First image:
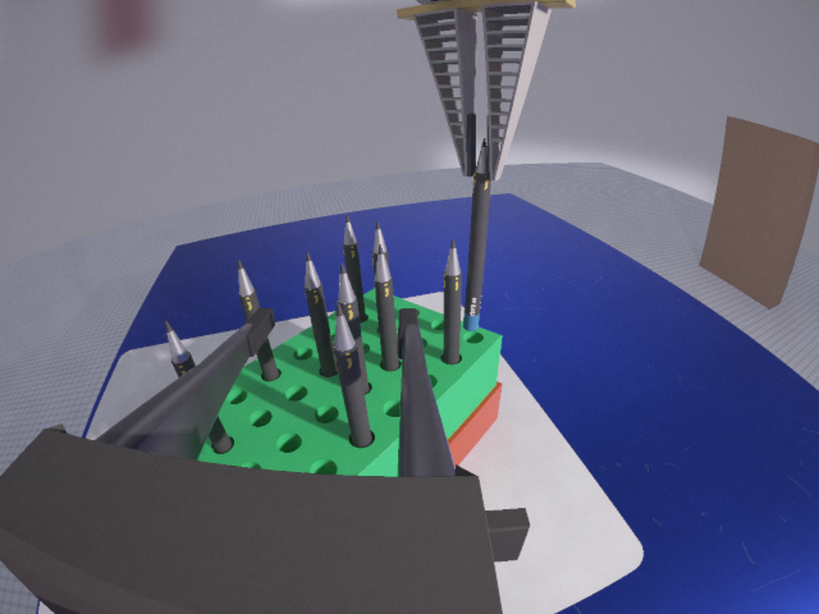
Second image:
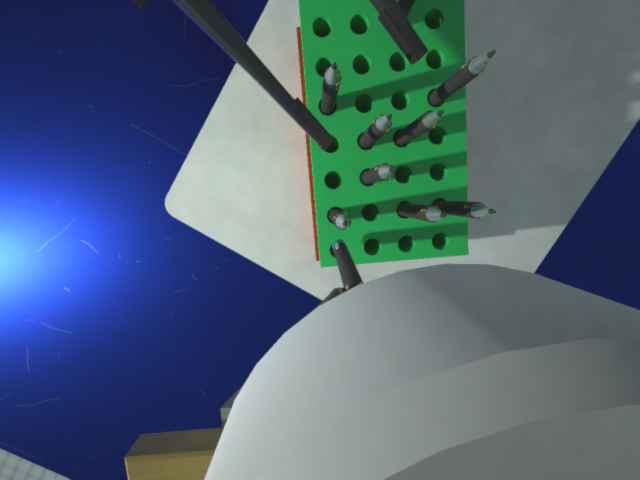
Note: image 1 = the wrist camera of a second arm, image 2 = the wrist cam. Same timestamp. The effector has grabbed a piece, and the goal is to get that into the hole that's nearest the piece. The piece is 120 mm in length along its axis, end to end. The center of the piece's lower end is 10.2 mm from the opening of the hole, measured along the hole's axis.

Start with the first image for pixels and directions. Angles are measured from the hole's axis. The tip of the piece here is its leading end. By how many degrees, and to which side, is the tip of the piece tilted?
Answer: 2° to the left
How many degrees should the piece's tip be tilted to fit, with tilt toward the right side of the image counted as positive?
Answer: 2°
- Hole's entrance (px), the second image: (338, 249)
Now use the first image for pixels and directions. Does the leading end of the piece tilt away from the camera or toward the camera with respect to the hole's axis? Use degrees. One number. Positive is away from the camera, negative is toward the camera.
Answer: -5
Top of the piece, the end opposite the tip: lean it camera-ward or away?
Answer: Camera-ward
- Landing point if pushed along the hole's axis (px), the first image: (469, 341)
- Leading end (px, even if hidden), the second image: (338, 245)
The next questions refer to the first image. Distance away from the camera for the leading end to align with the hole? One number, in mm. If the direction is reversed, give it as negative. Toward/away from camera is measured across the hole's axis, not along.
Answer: 4.5
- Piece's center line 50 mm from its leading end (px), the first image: (476, 256)
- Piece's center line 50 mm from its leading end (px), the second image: (346, 264)
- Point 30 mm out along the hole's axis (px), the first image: (475, 299)
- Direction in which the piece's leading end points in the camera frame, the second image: [-0.04, -0.23, 0.97]
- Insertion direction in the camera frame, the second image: [-0.03, -0.14, 0.99]
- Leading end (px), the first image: (470, 328)
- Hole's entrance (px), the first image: (473, 337)
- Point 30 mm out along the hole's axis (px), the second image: (341, 256)
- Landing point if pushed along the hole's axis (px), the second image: (337, 243)
